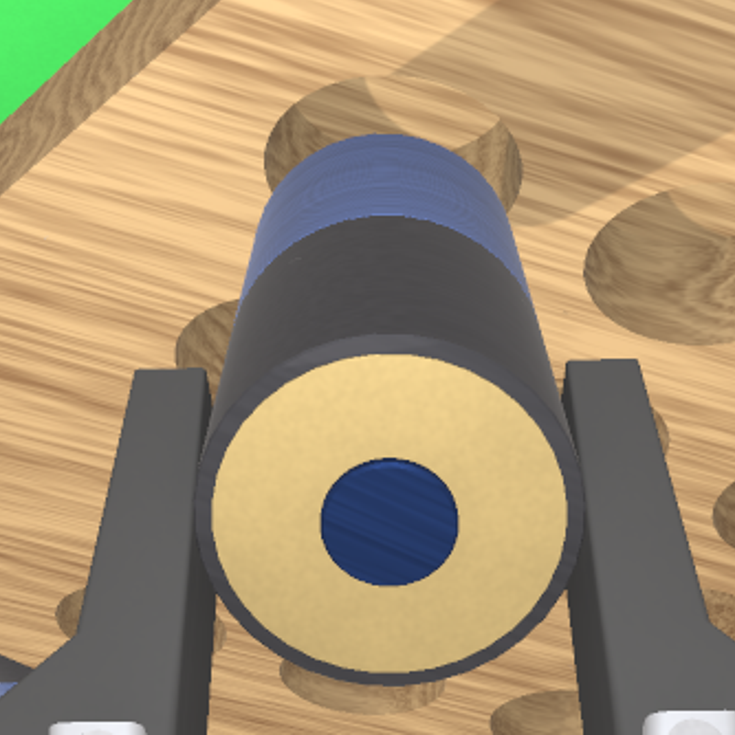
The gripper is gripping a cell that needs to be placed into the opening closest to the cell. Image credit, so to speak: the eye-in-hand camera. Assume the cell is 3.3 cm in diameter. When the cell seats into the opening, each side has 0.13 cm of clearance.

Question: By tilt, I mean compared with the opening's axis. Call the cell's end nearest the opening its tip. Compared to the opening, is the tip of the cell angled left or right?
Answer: Left.

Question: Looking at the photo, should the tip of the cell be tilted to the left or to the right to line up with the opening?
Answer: To the right.

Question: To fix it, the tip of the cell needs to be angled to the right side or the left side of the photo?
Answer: It needs to be angled to the right side.

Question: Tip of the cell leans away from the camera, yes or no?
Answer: Yes

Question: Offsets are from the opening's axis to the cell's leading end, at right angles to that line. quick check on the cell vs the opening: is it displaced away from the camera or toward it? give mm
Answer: toward the camera, 2.1 mm

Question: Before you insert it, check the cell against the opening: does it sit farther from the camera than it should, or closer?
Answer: Closer

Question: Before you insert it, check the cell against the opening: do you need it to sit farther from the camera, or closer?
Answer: Farther
